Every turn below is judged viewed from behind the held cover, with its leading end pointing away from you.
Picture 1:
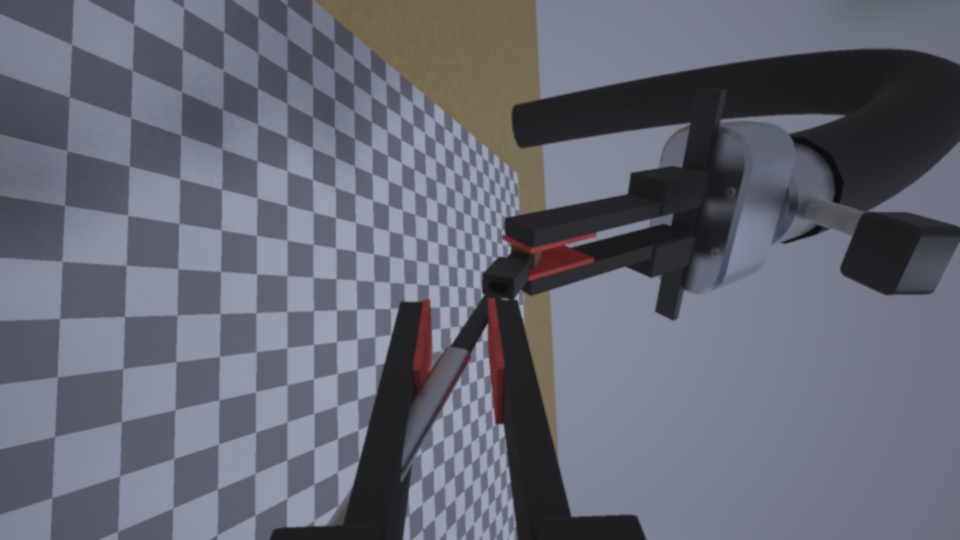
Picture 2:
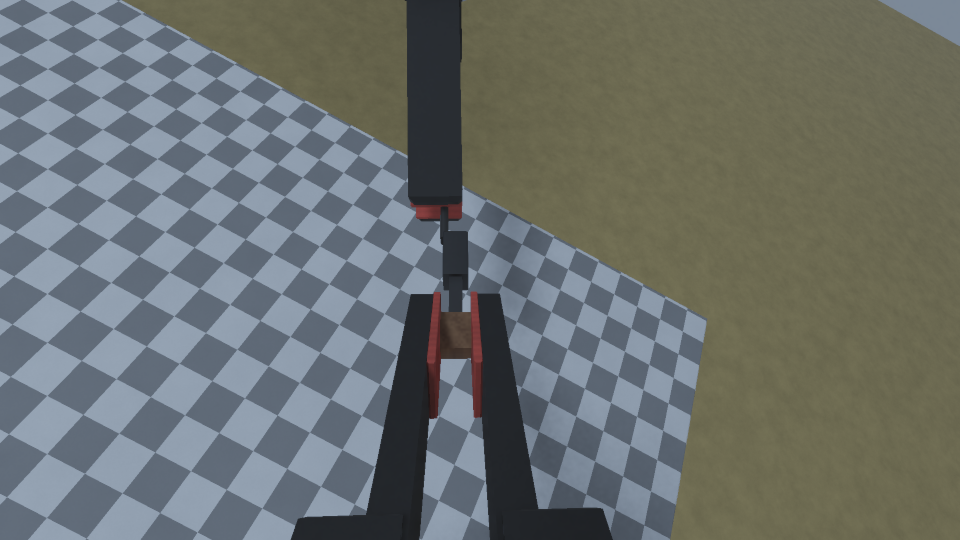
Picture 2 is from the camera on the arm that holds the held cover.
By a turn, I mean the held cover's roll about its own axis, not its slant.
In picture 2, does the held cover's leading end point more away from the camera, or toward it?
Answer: away
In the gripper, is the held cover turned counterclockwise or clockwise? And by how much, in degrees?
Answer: 0°
